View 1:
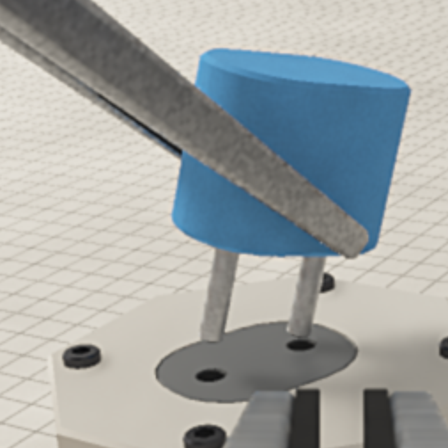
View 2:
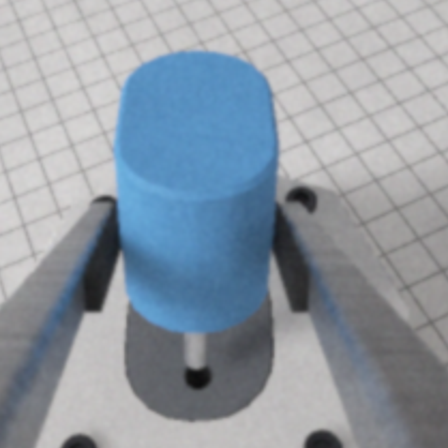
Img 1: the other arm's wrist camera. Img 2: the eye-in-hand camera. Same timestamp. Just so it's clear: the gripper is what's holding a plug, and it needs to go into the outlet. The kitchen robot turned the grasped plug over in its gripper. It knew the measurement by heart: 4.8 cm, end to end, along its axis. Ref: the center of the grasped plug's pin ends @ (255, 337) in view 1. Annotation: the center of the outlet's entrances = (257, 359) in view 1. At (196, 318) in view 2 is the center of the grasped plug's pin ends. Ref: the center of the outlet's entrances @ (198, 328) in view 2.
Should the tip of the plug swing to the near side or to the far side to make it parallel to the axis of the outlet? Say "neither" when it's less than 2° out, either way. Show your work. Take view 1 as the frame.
If it were straight, the plug would be seen about 67° from end-on
It's seen about 71° from end-on
Its rear end leans 71 - 67 = 4° to the far side, so its tip points to the near side
Answer: far side
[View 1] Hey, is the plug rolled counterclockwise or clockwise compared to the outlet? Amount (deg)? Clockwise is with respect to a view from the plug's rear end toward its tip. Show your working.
Across its tip, its midline runs from (200, 340) to (307, 334)
Matched to the outlet, that would run from (199, 339) to (308, 334)
So it's rolled about 1° counterclockwise
Answer: counterclockwise, 1°
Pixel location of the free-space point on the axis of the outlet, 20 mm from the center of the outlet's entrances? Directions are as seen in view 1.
(248, 253)
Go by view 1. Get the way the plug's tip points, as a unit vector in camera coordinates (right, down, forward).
[-0.20, 0.94, 0.27]
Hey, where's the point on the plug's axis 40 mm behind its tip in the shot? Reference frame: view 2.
(196, 154)
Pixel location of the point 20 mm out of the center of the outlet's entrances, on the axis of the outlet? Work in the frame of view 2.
(188, 279)
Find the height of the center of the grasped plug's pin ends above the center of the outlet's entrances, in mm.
4.3 mm
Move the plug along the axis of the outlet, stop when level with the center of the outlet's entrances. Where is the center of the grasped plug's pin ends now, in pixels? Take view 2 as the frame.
(198, 327)
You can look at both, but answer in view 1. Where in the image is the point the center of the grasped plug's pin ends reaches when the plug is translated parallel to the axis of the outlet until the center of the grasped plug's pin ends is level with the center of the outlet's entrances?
(257, 359)
